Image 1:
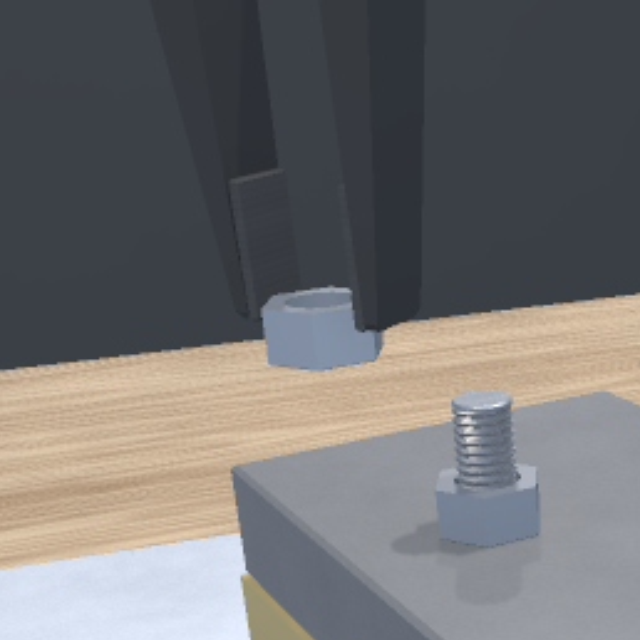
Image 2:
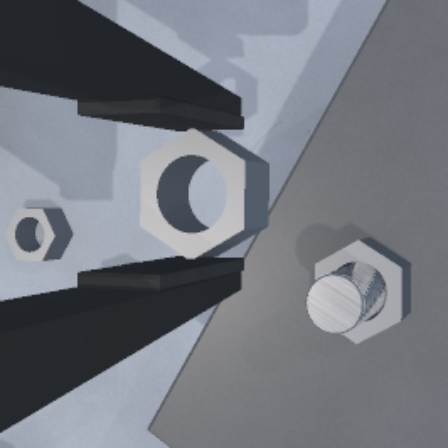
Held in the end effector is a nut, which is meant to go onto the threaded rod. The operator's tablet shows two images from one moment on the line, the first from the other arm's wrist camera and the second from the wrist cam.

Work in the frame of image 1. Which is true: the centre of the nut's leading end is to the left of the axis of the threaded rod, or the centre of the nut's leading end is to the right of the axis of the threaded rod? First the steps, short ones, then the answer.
Leading end at (327, 355), threaded rod at (481, 398)
Gap along the axis ≈ 8.9 mm
Pushed straight on, it lands at (334, 412)
Its miss has a component of 147.8 px left
Scale that way ≈ 6.46 px/mm
Offset = 147.8 / 6.46 = 22.9 mm
So: Left

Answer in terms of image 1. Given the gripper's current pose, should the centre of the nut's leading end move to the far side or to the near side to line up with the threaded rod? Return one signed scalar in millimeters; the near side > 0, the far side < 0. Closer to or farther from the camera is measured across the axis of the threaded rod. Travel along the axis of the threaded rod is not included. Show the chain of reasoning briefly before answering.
Image 1: leading end at (327, 355), threaded rod at (481, 398)
Image 2: leading end at (220, 194), threaded rod at (333, 304)
Let g be the gap along the axis, d the offset away from image 1's camera, and s the offset to the right in image 1
s ≈ -22.9 mm
In image 1 it looks 7.8 mm out along the axis: 0.96 g + 0.28 d + 0.01 s = 7.8
In image 2 it looks 7.8 mm out along the axis: 0.35 g - 0.93 d - 0.14 s = 7.8
Solving: g = 8.8 mm, d = -1.6 mm
So: -1.6

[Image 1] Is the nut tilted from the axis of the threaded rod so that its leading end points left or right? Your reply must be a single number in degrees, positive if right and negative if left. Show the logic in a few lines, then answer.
Leading end at (327, 355)
10 mm back along its center line: (319, 289)
If it were straight, that would be at (319, 289)
The difference has a component of 0.0 px left
At about 6.82 px/mm, that's 0.0 / 6.82 = 0.0 mm
Its back end leans asin(0.0 / 10) = 0° that way
So: 0
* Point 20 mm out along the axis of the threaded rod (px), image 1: (472, 270)
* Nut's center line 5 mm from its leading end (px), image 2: (204, 194)
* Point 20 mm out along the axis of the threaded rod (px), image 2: (285, 329)
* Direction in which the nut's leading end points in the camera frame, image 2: [0.26, 0.00, 0.97]
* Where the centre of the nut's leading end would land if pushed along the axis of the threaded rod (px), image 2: (246, 194)
